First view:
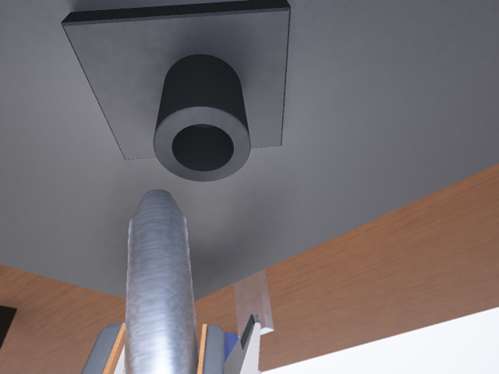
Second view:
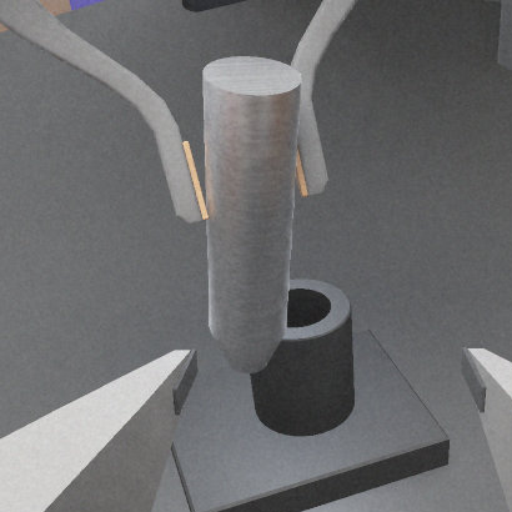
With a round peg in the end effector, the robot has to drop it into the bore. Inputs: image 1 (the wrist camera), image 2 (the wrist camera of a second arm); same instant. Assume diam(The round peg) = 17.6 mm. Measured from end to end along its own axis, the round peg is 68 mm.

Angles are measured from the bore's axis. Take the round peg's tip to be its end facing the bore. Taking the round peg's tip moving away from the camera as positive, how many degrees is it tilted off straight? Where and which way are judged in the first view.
-4.5°

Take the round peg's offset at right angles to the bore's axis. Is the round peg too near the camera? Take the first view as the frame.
No

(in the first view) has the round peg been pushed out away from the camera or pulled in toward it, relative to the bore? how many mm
pushed out away from the camera, 22.4 mm

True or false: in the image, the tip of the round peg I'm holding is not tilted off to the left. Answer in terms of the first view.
False

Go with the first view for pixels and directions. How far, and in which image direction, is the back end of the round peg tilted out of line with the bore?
7.2° to the right

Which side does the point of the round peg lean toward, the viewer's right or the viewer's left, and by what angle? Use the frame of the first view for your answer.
The viewer's left, 7.2°

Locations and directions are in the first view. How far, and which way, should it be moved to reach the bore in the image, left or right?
13.0 mm right
